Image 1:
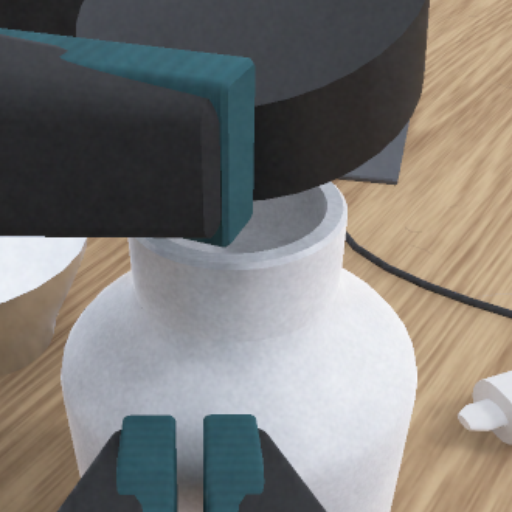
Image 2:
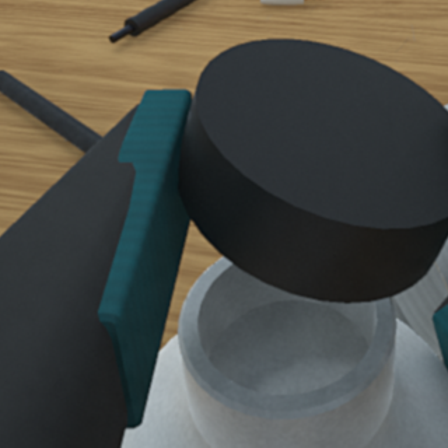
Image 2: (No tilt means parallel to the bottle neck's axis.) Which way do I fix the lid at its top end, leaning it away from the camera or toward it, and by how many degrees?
Away from the camera, 3°
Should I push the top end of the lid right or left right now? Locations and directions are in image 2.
Left
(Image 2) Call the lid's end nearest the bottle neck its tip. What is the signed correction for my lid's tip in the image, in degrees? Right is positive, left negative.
18°
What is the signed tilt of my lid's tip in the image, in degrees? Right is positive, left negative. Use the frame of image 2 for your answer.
-18°
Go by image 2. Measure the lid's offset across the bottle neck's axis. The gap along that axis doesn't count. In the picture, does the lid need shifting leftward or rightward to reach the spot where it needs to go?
It needs shifting leftward.
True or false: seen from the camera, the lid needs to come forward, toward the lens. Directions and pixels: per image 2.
True
